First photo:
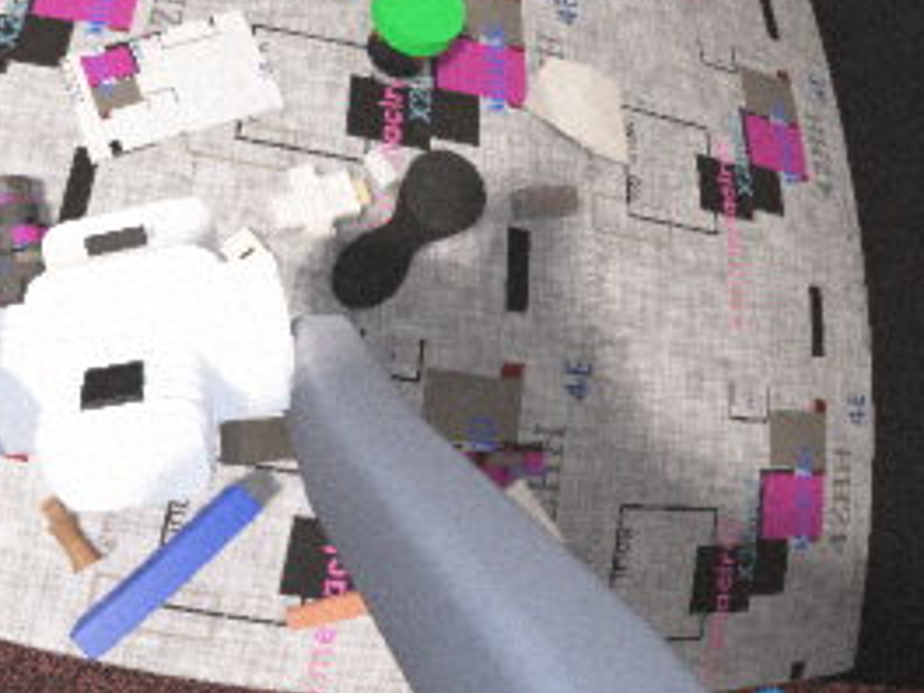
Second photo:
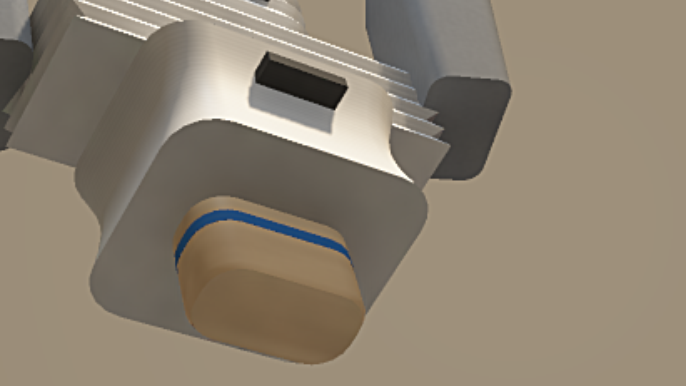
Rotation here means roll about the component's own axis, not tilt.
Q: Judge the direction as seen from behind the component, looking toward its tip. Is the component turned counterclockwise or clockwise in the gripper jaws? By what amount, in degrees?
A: 16° counterclockwise
